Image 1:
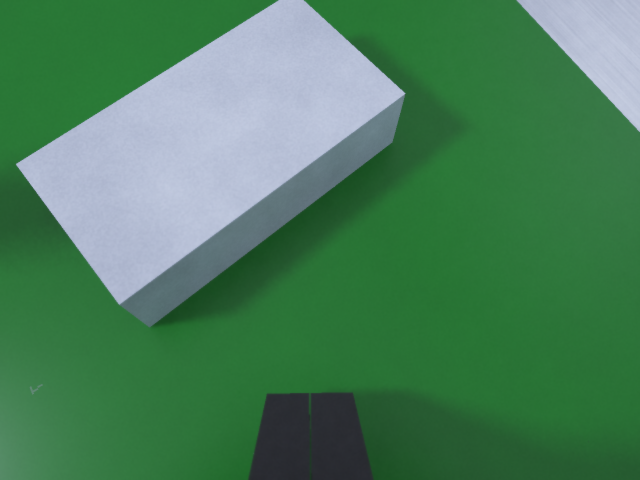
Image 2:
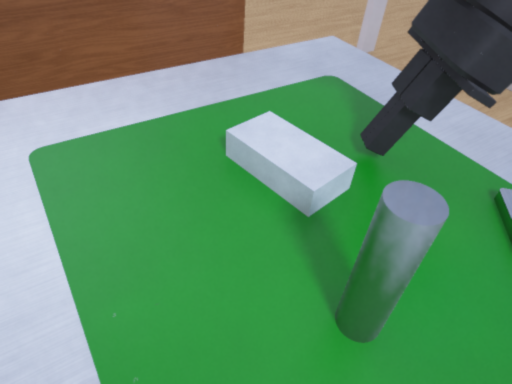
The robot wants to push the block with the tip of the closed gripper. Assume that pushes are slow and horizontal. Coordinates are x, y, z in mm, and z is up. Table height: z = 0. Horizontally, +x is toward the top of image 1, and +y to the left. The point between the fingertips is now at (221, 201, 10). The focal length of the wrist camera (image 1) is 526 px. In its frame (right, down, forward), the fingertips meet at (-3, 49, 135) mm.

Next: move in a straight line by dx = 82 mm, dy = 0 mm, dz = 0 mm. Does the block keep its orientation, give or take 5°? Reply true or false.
false

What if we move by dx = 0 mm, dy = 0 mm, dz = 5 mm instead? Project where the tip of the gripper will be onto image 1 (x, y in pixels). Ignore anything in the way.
(310, 427)
